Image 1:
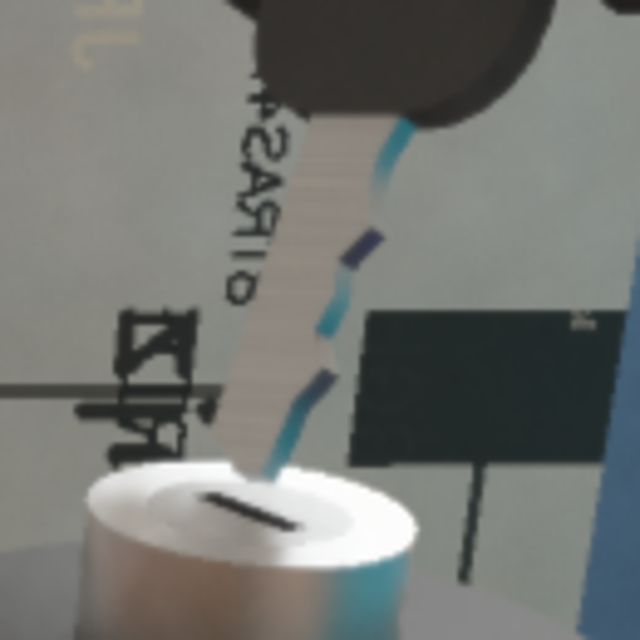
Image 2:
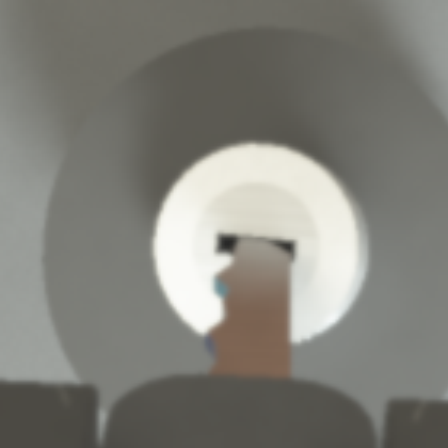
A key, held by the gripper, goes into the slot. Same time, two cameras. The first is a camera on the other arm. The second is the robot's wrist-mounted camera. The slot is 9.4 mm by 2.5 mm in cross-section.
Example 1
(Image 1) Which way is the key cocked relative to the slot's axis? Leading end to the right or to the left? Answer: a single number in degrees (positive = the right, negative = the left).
-11
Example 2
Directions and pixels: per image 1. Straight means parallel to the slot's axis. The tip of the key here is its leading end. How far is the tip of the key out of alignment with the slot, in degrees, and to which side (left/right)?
11 degrees, left
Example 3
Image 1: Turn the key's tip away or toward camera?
away
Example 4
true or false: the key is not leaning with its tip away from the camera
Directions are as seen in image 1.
true
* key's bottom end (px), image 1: [254, 478]
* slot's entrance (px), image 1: [250, 512]
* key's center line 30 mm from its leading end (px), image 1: [378, 86]
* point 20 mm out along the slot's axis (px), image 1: [282, 237]
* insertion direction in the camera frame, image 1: [-0.07, 0.90, 0.42]
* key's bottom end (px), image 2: [251, 246]
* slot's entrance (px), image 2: [255, 247]
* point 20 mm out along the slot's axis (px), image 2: [218, 244]
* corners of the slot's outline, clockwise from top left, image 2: [216, 232], [297, 240], [294, 262], [214, 253]
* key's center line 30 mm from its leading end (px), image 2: [243, 405]
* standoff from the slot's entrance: 2.5 mm
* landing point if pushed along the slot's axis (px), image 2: [255, 247]
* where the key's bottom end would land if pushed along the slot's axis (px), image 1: [250, 512]
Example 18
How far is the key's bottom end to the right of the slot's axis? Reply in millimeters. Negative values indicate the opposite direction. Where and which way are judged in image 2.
0.0
